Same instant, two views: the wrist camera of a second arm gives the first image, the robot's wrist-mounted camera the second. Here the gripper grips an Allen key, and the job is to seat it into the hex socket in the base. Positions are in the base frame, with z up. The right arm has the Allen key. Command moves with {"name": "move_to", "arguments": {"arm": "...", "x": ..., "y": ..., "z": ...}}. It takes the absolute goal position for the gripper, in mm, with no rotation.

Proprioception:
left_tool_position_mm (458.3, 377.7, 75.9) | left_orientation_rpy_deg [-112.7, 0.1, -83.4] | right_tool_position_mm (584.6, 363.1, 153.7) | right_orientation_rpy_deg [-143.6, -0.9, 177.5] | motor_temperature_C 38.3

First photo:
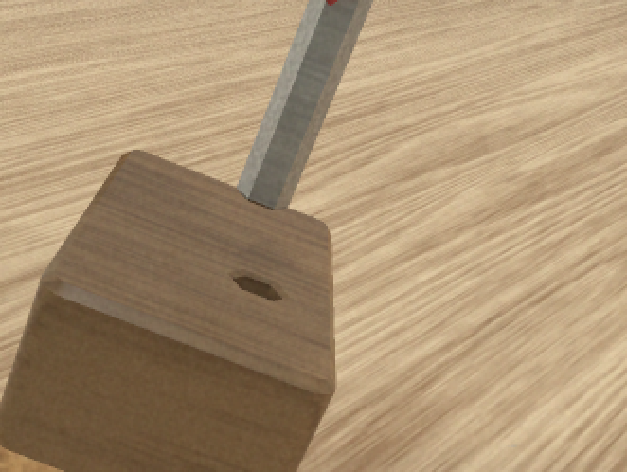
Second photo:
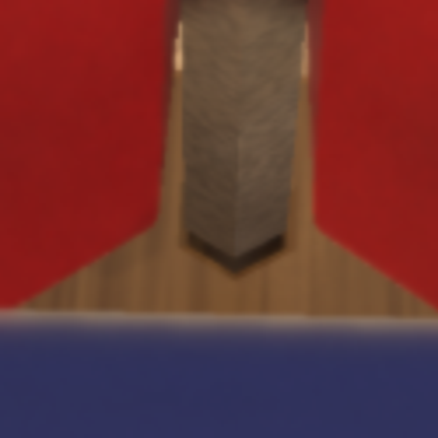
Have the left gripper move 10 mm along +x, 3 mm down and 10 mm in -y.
{"name": "move_to", "arguments": {"arm": "left", "x": 468.3, "y": 367.7, "z": 72.9}}
